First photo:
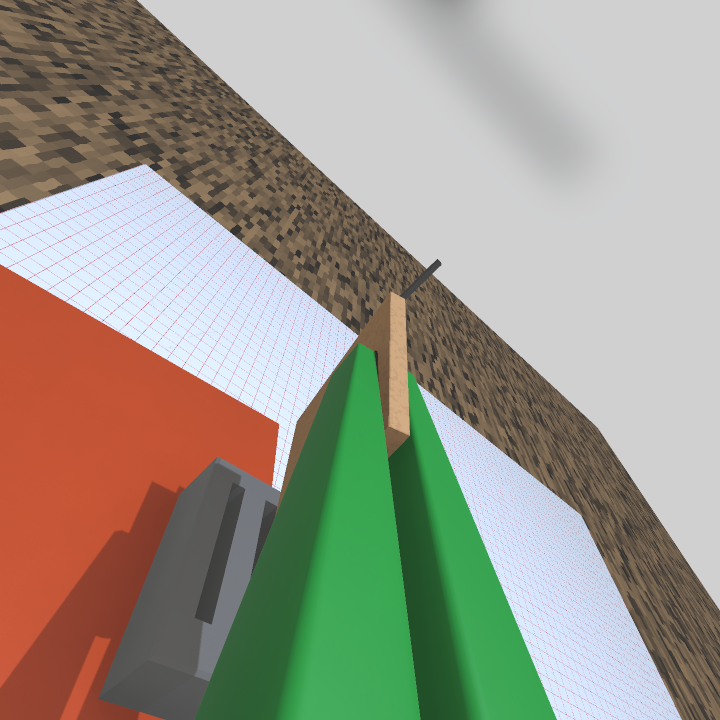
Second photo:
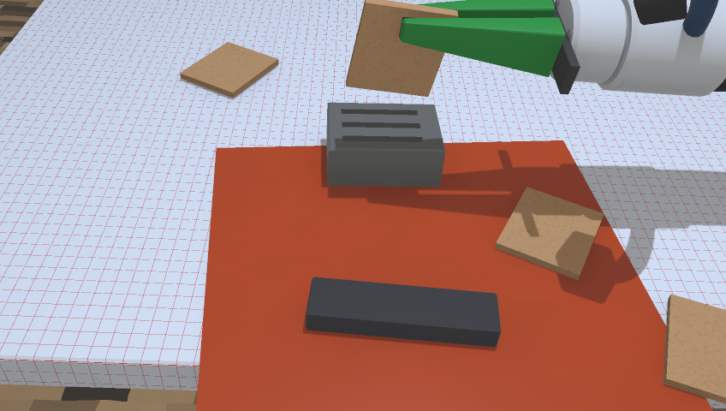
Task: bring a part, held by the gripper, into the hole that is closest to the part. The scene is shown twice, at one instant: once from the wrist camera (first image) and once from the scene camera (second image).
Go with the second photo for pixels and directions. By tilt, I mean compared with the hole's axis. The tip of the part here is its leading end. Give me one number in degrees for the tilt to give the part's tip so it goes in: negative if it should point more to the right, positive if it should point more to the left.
-9°
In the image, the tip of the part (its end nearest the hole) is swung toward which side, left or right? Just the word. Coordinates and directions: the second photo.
left
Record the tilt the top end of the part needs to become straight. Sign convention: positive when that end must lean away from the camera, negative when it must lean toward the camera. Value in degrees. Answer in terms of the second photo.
11°
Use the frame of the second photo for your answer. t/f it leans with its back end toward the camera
true
